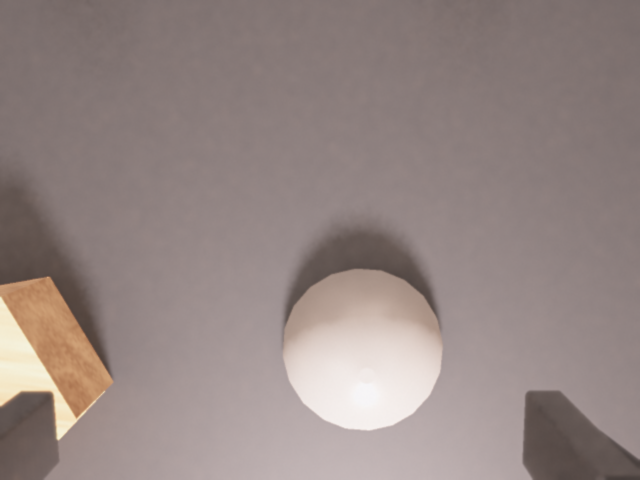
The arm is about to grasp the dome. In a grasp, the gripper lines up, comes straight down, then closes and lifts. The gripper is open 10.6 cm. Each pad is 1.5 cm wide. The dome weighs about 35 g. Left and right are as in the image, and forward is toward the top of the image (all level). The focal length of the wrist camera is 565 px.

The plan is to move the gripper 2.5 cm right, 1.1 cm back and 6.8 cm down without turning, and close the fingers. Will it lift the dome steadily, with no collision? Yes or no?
No

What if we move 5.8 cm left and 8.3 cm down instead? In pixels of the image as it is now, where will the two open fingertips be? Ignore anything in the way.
[10, 323] and [291, 323]

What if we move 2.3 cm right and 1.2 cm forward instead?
[156, 378] and [631, 378]

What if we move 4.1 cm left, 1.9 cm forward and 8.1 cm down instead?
[50, 275] and [338, 274]

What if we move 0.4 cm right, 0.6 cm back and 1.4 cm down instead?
[102, 423] and [521, 424]
